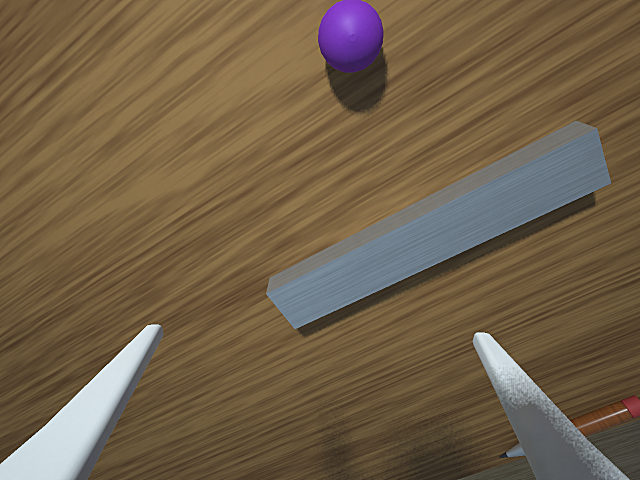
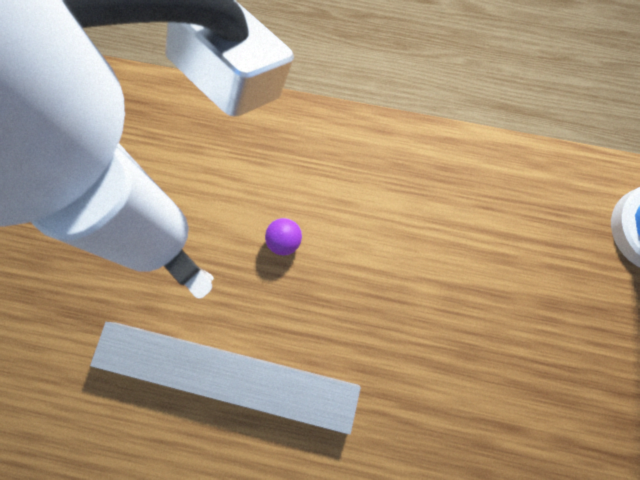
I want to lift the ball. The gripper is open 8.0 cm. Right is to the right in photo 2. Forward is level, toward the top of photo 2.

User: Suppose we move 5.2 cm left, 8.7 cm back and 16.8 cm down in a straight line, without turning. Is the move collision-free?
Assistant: No
